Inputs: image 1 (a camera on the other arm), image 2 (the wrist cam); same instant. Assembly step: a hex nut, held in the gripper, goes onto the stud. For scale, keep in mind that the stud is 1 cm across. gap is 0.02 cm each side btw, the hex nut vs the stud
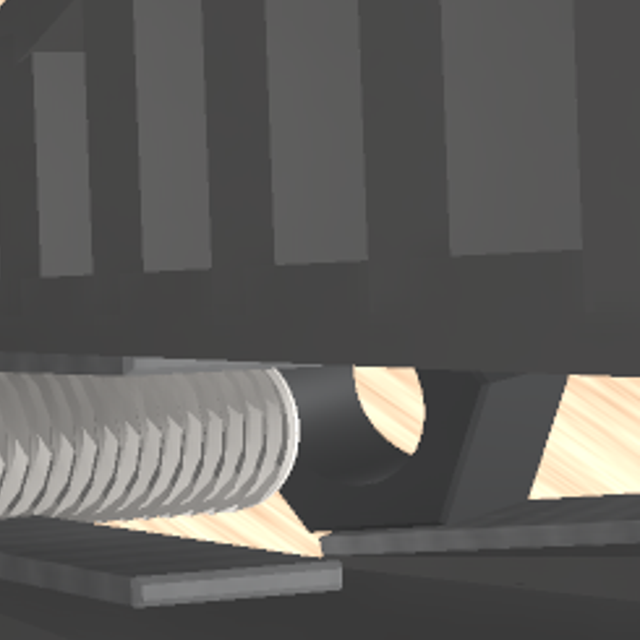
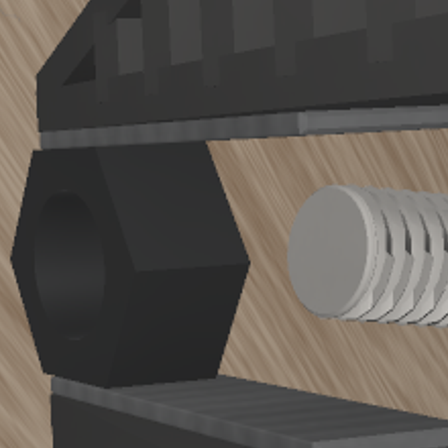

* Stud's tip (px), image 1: (230,427)
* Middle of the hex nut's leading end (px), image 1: (343,400)
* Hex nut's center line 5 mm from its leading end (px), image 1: (394,387)
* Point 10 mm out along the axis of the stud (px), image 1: (345,421)
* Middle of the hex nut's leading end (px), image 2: (177,257)
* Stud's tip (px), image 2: (326,250)
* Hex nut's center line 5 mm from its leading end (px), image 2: (113,261)
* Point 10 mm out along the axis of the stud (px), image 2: (203,240)
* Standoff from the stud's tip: 11.3 mm
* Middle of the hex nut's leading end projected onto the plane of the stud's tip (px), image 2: (316,268)
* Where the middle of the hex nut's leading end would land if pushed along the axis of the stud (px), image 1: (214,406)
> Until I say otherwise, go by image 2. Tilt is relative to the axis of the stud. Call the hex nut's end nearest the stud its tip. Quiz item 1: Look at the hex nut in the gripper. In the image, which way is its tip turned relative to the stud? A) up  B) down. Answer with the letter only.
A
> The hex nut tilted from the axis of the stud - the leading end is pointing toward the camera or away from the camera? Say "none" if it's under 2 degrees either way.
none
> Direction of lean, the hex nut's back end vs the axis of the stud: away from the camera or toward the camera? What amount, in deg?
0 degrees
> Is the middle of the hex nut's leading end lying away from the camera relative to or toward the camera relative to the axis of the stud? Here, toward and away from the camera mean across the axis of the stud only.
Away
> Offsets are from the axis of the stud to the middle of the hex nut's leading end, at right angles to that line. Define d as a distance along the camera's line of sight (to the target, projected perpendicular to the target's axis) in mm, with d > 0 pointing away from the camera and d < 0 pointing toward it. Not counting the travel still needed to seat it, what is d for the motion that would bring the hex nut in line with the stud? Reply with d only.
-0.9
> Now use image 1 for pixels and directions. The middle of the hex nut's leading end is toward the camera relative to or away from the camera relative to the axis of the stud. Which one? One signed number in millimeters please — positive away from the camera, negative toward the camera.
1.0
